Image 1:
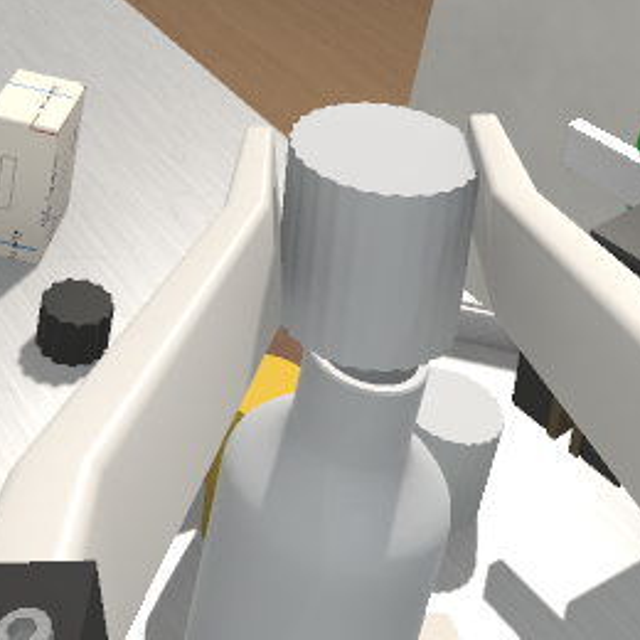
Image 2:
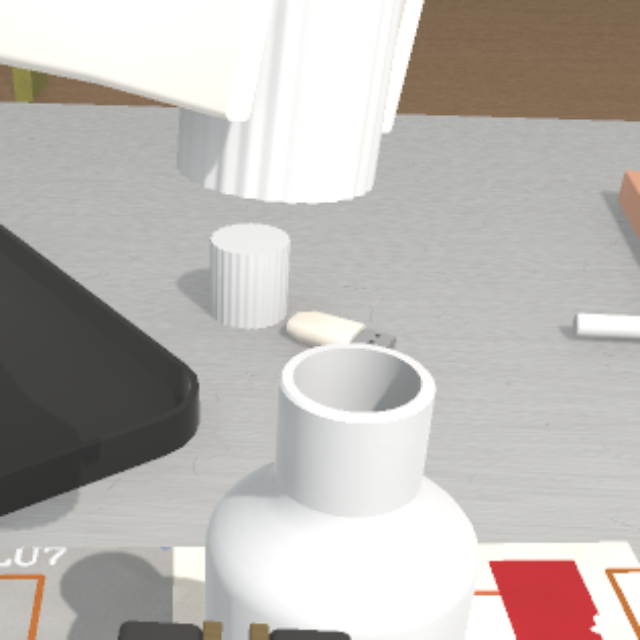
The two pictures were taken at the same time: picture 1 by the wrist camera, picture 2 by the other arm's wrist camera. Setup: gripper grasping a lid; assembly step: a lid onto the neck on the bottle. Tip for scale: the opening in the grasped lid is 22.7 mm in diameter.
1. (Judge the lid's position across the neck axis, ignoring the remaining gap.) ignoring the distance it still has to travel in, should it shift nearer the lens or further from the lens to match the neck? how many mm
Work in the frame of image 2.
nearer the lens, 18.0 mm
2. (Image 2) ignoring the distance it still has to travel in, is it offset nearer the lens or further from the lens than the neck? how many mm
further from the lens, 18.0 mm
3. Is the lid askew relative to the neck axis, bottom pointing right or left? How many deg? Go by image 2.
4° left
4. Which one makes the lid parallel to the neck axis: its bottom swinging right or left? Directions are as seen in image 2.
Right
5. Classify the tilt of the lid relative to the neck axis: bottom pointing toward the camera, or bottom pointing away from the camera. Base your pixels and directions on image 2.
Toward
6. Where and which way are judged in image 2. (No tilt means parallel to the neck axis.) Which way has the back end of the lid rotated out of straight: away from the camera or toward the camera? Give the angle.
Away from the camera, 5°
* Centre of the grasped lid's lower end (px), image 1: [365, 310]
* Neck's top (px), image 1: [368, 349]
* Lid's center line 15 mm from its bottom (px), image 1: [375, 226]
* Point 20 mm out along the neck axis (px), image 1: [392, 254]
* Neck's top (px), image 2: [356, 378]
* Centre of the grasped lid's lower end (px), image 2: [274, 173]
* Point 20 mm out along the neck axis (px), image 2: [369, 247]
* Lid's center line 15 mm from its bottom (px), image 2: [286, 64]
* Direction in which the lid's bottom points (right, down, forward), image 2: [-0.08, 0.85, 0.52]
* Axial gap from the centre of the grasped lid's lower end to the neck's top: 23.1 mm
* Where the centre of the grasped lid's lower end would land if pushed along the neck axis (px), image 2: [269, 316]
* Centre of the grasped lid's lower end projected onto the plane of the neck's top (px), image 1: [336, 429]
